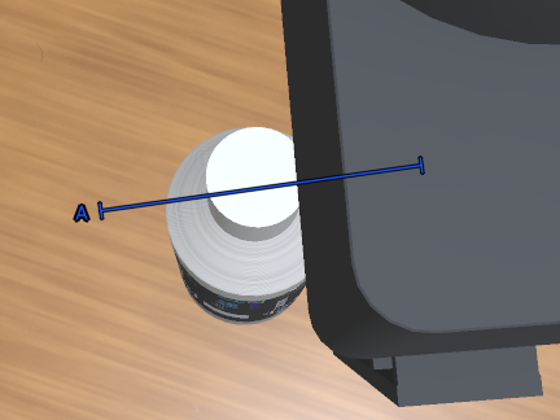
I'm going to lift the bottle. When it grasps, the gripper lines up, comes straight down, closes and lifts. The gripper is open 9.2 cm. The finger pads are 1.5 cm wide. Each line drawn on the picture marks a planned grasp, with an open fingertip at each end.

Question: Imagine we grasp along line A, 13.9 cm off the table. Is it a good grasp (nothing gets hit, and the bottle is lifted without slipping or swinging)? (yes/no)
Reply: yes
